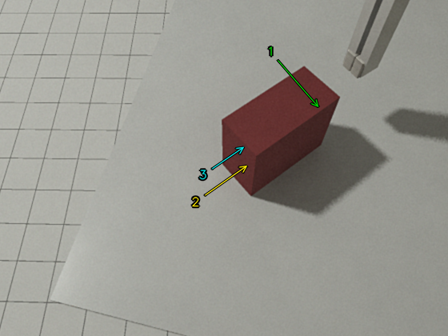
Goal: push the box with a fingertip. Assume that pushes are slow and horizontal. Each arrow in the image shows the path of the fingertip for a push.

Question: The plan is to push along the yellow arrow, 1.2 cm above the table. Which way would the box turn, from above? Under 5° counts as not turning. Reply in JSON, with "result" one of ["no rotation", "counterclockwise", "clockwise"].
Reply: {"result": "no rotation"}
